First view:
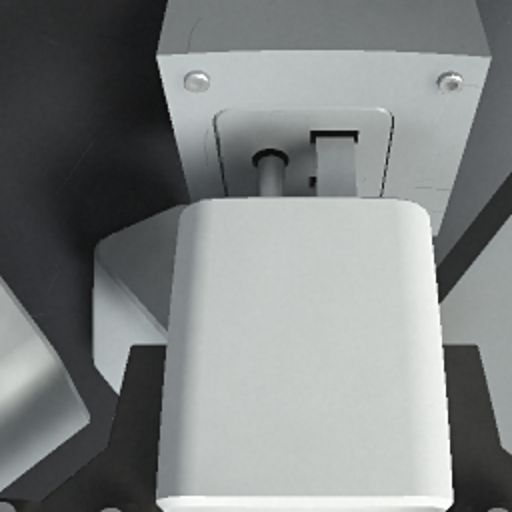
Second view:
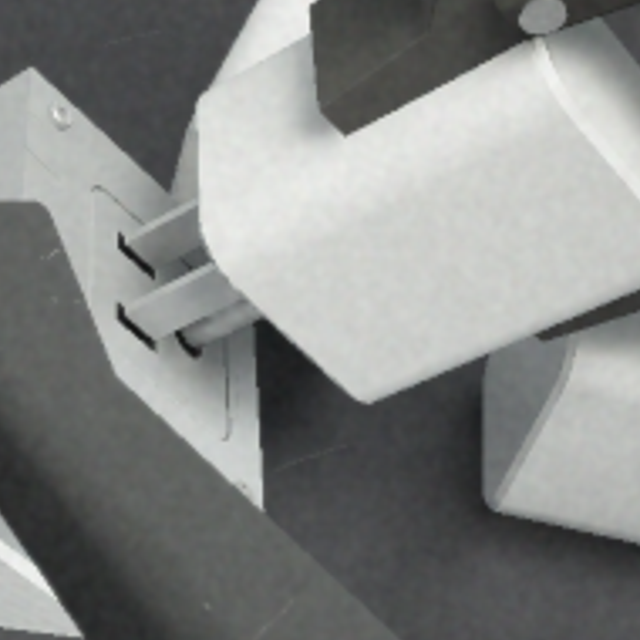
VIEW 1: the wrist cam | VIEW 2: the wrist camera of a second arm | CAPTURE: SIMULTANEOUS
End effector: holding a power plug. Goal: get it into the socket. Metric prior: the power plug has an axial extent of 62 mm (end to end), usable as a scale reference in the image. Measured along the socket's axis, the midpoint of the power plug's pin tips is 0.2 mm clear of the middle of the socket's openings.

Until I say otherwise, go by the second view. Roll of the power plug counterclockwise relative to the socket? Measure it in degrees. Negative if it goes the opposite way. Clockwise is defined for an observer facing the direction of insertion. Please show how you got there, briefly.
Across its tip, its midline runs from (123, 275) to (198, 342)
Matched to the socket, that would run from (123, 275) to (198, 342)
So it's rolled about 0°
So: 0
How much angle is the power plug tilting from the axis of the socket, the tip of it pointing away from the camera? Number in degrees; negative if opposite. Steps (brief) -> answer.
Tip at (161, 309)
50 mm back along its center line: (510, 136)
If it were straight, that would be at (509, 134)
The difference has a component of 0.4 px farther from the camera
At about 2.31 px/mm, that's 0.4 / 2.31 = 0.2 mm
Its rear end leans asin(0.2 / 50) = 0° that way
So: 0
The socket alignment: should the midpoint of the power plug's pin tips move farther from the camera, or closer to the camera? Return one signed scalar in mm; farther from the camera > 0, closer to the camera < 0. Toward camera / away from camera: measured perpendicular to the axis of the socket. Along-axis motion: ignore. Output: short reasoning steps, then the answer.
The second view: tip at (161, 309), socket at (160, 312)
The first view: tip at (304, 162), socket at (303, 160)
Let g be the gap along the axis, d the offset away from the second view's camera, and s the offset downward in the second view
s ≈ -0.3 mm
In the second view it looks 0.2 mm out along the axis: 0.9 g + 0.44 d = 0.2
In the first view it looks 0.1 mm across the axis (right is positive): -0.66 d - 0.75 s = 0.1
Solving: g = 0.1 mm, d = 0.2 mm
So: -0.2
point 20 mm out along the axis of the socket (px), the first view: (304, 256)
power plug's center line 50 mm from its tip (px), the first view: (304, 439)
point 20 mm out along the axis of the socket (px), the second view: (289, 247)
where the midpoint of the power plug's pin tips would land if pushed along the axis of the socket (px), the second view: (160, 310)
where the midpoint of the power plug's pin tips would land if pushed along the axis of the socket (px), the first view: (304, 161)
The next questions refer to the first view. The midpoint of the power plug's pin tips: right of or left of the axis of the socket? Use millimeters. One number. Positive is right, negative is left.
+0.1
